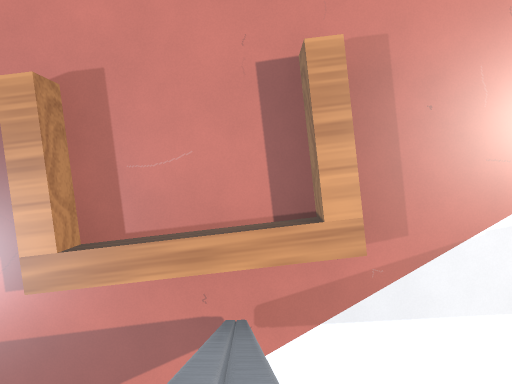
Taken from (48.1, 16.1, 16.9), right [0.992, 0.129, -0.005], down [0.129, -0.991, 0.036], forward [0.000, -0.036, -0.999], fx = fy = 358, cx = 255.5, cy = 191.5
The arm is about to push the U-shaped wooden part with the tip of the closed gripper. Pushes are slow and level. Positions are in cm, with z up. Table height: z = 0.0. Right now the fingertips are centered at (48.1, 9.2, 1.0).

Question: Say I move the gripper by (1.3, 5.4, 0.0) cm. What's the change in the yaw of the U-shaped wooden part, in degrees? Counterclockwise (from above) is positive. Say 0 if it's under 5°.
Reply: 15
